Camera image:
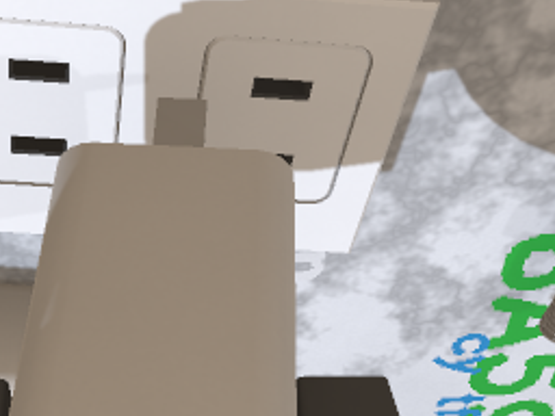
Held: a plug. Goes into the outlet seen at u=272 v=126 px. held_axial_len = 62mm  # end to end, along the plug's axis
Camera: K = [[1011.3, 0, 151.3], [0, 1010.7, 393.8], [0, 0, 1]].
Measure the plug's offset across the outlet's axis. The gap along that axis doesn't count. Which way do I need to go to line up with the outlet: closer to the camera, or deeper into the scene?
Deeper into the scene.
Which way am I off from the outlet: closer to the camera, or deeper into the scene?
Closer to the camera.
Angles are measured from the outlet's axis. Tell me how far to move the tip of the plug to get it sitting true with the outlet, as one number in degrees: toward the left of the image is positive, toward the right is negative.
5°
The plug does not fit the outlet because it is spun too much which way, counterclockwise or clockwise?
counterclockwise
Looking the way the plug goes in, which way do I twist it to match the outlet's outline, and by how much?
Clockwise, 6°
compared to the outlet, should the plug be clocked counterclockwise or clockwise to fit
clockwise
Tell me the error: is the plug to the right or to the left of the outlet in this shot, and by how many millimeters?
To the left, 13 millimeters
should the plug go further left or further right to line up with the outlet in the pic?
further right
